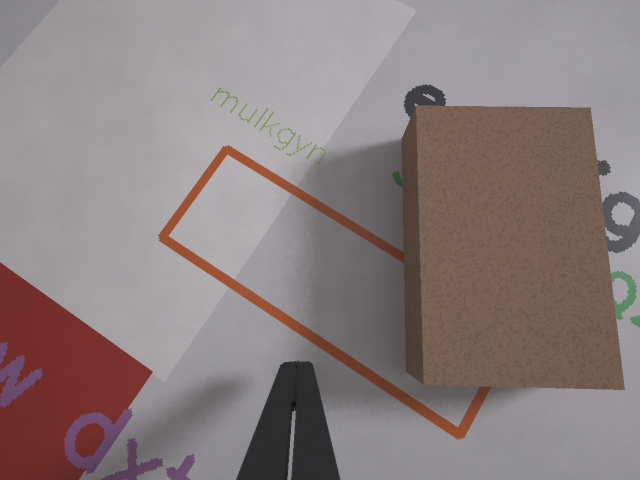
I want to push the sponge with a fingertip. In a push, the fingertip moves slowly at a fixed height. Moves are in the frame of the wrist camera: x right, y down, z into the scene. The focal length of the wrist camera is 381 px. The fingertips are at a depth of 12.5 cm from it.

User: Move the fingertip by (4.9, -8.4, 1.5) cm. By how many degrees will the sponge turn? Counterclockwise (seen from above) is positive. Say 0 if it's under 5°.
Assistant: -15

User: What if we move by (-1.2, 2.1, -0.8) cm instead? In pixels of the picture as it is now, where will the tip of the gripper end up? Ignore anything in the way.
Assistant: (256, 442)

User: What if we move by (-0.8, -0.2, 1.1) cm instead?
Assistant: (276, 350)
